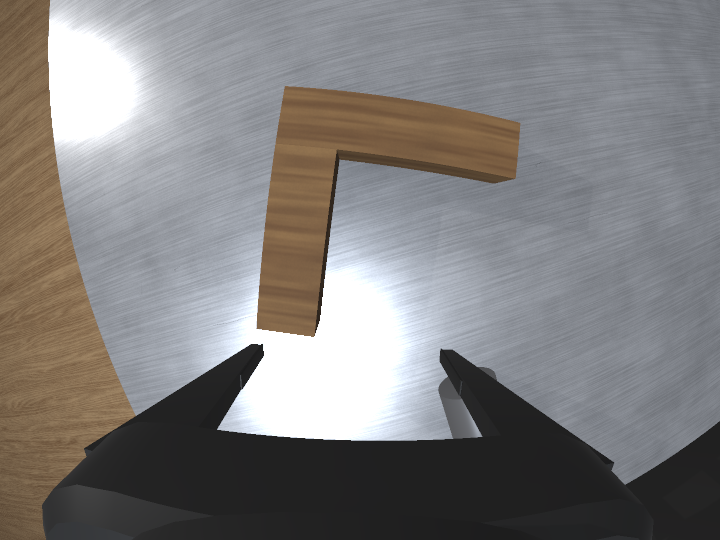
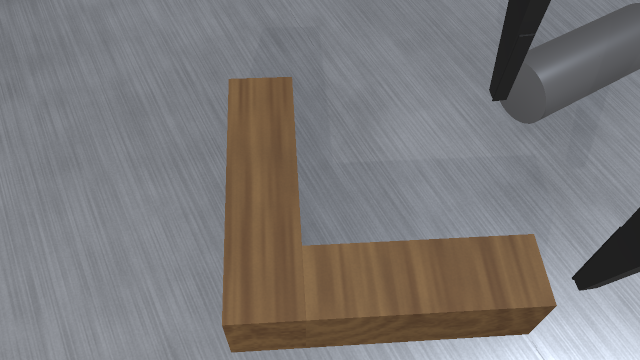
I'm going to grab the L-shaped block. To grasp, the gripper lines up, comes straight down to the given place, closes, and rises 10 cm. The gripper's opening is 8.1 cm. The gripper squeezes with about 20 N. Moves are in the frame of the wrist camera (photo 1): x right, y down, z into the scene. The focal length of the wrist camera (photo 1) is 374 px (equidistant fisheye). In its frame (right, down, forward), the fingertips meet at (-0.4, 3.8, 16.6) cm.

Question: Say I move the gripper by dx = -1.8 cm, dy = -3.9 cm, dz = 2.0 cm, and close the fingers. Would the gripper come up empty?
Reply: No.

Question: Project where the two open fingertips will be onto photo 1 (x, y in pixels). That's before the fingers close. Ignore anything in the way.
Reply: (239, 264) and (398, 269)

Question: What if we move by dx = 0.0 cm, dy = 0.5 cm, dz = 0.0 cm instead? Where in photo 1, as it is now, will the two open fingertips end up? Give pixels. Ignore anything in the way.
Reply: (264, 360) and (439, 365)

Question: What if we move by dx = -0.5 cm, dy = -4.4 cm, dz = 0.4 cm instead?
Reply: (253, 254) and (427, 259)
